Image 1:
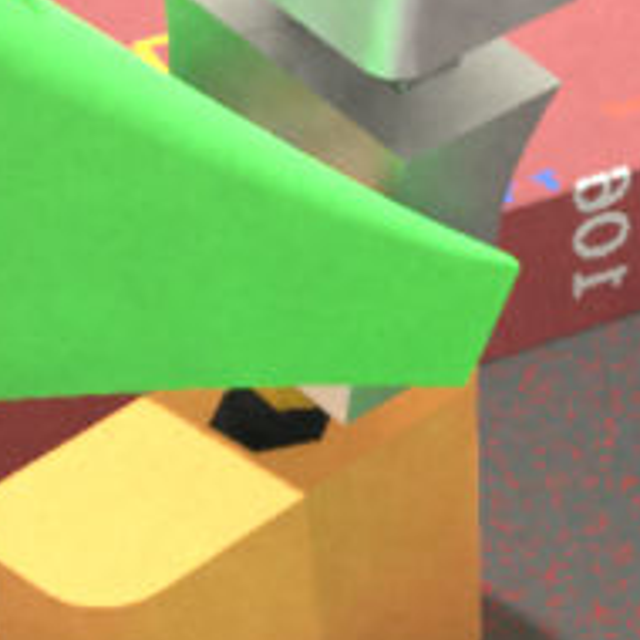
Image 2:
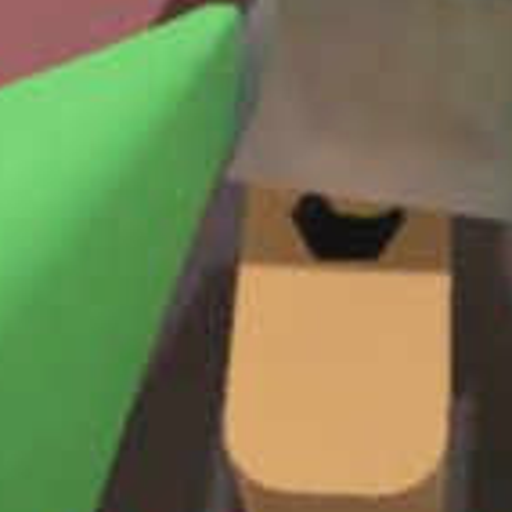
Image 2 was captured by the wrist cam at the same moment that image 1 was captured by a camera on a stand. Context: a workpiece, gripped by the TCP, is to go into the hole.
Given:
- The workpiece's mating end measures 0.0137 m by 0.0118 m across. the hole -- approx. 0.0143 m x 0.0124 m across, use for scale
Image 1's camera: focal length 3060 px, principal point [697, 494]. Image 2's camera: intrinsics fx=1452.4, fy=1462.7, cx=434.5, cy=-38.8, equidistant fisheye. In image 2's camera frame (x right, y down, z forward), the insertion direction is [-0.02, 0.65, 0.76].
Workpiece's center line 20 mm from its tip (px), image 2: [390, 82]
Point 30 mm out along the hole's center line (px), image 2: [339, 64]
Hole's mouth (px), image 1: [273, 413]
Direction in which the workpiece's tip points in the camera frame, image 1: [-0.24, 0.69, 0.68]
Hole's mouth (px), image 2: [348, 216]
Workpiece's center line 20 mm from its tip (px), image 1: [318, 242]
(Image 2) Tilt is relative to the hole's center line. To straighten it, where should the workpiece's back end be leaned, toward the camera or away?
It should be leaned toward the camera.
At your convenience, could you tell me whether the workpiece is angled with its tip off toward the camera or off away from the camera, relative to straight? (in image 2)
Toward
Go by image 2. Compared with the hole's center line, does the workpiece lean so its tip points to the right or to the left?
Left
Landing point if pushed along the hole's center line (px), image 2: [355, 203]
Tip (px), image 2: [354, 188]
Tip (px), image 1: [288, 383]
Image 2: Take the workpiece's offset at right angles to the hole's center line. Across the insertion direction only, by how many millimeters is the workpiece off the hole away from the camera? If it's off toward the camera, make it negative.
+1.7 mm
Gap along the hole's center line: 3.4 mm
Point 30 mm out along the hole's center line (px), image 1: [256, 176]
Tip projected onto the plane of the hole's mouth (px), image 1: [290, 408]
